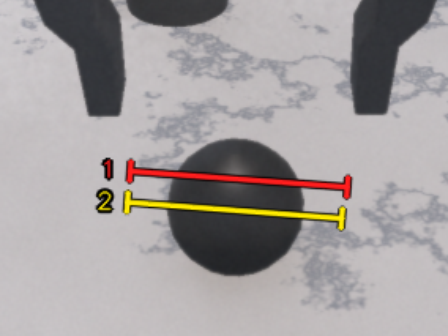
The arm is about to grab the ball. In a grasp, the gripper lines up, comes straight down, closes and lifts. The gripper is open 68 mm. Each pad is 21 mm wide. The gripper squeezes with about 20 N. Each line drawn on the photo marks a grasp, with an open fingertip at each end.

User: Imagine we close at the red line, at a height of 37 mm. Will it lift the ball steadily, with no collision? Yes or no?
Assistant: No
